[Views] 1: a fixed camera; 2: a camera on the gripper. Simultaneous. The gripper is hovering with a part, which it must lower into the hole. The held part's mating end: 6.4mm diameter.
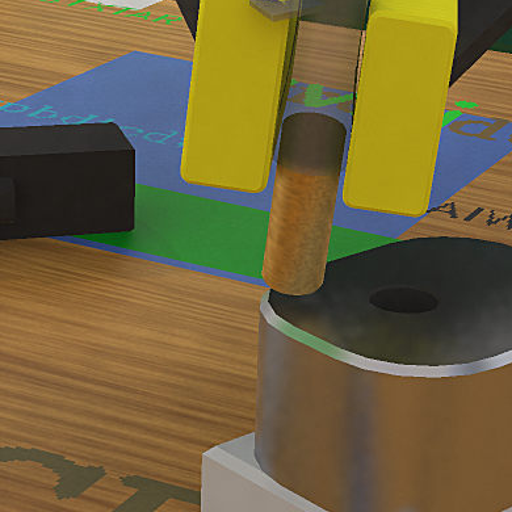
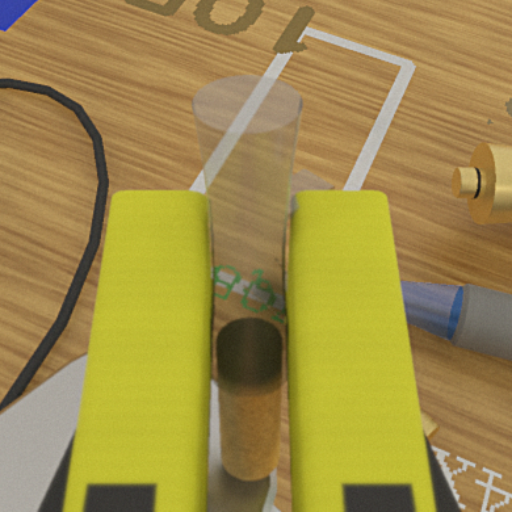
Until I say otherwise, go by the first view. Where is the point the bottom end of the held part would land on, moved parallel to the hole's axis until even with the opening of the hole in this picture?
(291, 298)
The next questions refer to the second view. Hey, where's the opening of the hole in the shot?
(139, 477)
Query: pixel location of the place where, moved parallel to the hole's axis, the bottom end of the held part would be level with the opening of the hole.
(248, 465)
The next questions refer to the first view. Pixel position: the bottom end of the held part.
(292, 278)
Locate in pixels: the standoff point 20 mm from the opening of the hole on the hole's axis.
(416, 116)
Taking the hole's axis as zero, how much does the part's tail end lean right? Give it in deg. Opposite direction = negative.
5
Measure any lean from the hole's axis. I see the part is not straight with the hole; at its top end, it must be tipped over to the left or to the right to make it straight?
It must be tipped to the left.
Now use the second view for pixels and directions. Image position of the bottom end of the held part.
(250, 456)
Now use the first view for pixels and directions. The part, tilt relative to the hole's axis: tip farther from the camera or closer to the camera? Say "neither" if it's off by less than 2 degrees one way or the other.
farther
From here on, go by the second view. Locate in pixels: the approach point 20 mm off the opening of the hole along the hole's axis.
(138, 384)
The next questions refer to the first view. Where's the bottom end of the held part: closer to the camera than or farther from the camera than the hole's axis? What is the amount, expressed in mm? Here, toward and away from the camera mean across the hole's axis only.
closer, 1.6 mm
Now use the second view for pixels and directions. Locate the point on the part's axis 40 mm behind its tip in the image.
(247, 149)
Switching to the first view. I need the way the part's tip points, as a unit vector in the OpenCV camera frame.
[-0.18, 0.84, 0.51]
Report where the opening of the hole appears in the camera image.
(404, 298)
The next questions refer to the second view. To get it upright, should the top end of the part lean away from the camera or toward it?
toward
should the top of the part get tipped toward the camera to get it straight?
yes
